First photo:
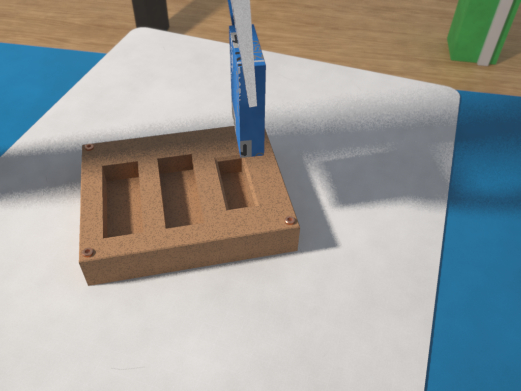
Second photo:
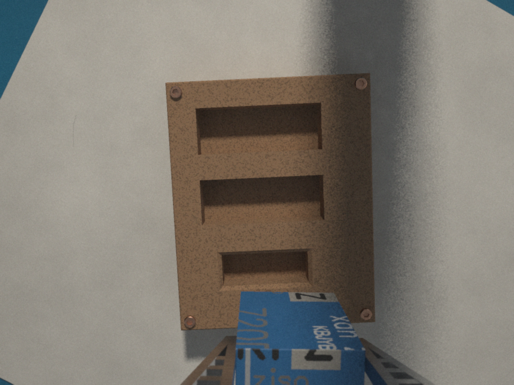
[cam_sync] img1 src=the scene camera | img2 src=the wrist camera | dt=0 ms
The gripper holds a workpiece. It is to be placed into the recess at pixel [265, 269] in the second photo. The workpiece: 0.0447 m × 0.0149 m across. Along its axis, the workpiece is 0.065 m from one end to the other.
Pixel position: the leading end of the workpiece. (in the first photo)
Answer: (247, 134)
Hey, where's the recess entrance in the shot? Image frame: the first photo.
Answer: (235, 180)
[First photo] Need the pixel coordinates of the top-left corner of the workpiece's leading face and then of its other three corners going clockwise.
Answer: (232, 114), (253, 112), (264, 155), (240, 158)
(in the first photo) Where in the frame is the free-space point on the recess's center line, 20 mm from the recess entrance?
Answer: (234, 159)
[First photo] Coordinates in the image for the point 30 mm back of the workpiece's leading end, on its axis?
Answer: (247, 96)
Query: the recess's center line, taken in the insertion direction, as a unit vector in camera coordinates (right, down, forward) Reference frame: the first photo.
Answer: [-0.02, 0.69, 0.72]
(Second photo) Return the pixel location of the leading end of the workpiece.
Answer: (287, 306)
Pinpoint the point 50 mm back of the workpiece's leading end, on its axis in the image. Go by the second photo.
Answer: (296, 351)
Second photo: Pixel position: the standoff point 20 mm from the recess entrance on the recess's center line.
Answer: (266, 280)
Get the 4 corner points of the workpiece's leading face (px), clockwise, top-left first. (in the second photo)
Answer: (240, 291), (333, 292), (332, 322), (240, 321)
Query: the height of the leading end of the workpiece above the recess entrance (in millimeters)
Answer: 31.9 mm
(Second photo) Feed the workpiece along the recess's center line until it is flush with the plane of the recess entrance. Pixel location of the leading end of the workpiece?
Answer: (282, 287)
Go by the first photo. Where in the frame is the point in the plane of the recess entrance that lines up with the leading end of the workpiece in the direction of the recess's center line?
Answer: (247, 169)
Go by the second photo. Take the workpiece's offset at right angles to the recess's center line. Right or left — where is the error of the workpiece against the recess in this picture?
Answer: Right
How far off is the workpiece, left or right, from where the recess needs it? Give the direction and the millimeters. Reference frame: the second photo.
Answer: 8.1 mm right
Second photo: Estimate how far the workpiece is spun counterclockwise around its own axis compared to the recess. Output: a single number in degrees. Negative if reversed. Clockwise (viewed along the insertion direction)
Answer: -3.5
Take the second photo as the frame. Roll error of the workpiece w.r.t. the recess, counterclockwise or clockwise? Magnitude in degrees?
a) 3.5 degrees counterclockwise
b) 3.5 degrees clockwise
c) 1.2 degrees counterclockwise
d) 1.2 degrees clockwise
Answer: b
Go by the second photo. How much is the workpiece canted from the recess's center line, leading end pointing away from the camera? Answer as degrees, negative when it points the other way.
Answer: 0.3
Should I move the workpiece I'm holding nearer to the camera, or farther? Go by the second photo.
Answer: I should move it nearer.
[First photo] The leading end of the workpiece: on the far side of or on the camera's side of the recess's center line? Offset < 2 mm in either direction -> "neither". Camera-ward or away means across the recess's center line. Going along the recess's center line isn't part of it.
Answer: Far side
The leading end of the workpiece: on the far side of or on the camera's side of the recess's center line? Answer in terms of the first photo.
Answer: Far side
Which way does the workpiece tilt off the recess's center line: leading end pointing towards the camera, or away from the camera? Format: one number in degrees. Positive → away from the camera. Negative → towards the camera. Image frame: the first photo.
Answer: 0.1
